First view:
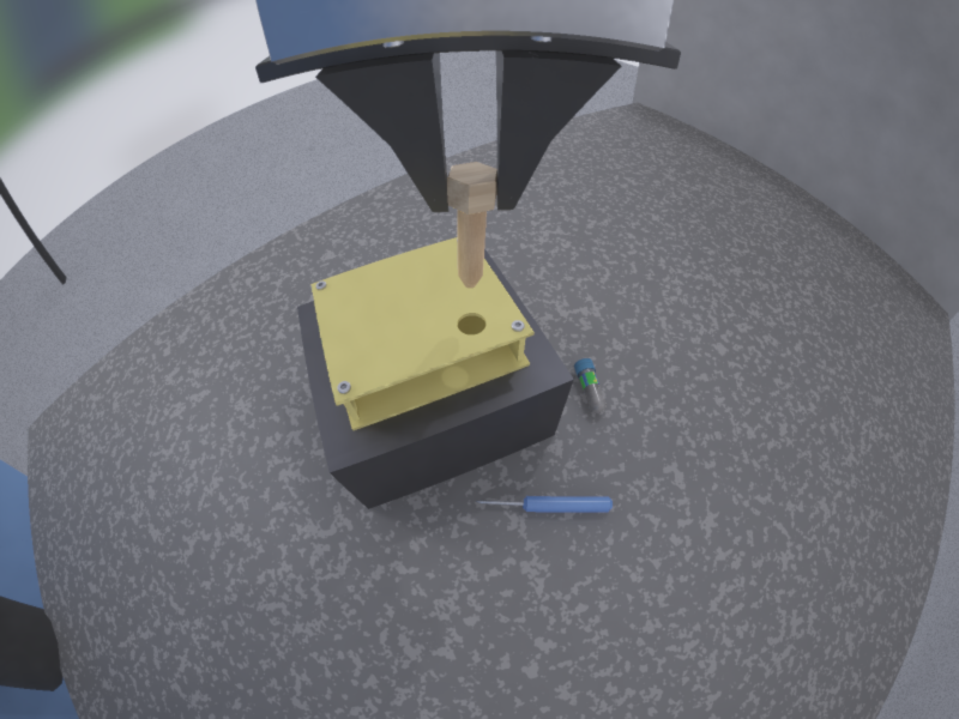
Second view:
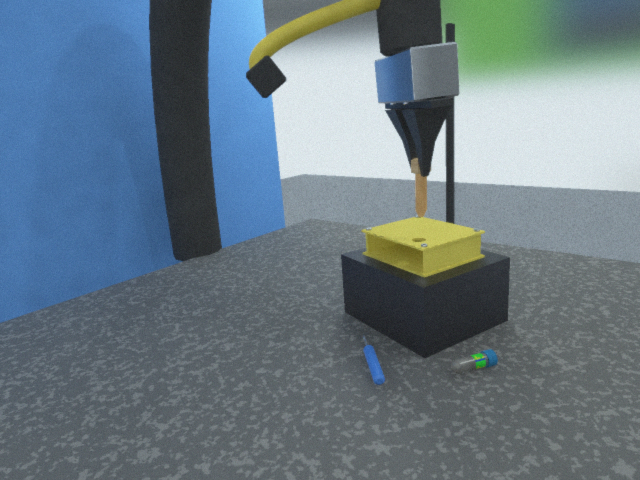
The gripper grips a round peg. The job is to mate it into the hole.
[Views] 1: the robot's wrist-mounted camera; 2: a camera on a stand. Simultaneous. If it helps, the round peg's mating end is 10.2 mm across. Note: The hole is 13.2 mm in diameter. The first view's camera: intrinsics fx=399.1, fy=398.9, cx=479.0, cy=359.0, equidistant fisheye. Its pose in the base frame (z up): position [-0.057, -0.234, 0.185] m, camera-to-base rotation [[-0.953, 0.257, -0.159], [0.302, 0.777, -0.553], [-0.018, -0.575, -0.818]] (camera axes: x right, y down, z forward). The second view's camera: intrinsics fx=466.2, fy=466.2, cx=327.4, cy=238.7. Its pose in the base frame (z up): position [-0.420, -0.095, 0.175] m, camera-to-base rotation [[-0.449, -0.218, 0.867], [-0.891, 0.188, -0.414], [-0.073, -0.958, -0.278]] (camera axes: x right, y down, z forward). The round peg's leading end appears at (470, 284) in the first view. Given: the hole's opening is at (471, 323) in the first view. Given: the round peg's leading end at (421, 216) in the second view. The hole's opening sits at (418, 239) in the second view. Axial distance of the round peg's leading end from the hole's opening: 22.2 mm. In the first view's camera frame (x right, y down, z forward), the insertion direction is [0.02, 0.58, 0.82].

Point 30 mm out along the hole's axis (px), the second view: (418, 207)
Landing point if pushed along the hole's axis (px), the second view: (421, 239)
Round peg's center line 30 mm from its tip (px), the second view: (421, 183)
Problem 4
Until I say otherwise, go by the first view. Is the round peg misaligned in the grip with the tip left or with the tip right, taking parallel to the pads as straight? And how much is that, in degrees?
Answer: Left, 3.0°
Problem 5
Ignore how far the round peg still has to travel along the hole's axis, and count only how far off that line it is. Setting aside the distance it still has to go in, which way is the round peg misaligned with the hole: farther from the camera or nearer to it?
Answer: Farther
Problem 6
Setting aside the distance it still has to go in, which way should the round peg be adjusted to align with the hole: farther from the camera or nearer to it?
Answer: Nearer
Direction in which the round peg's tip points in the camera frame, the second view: [0.06, 0.94, 0.33]
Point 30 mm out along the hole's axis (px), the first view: (469, 274)
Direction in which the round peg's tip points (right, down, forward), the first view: [-0.04, 0.58, 0.82]
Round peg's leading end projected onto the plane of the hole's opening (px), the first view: (471, 319)
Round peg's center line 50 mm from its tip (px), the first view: (473, 176)
